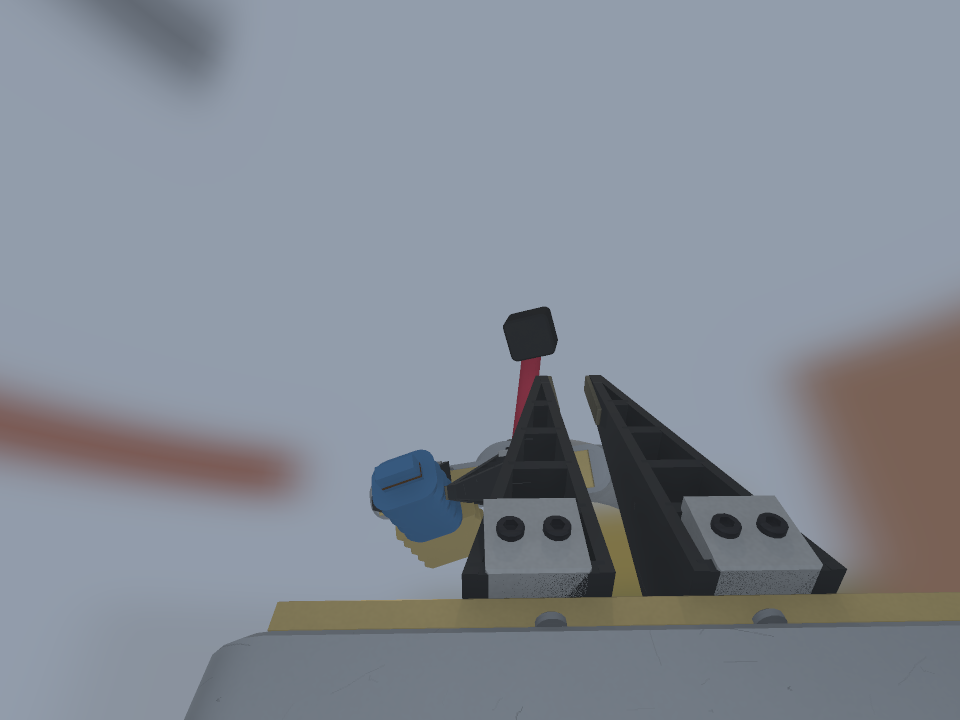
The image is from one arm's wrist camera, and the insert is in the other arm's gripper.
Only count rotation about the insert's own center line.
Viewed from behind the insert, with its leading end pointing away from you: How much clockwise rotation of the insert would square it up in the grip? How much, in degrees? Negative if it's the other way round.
-13.2
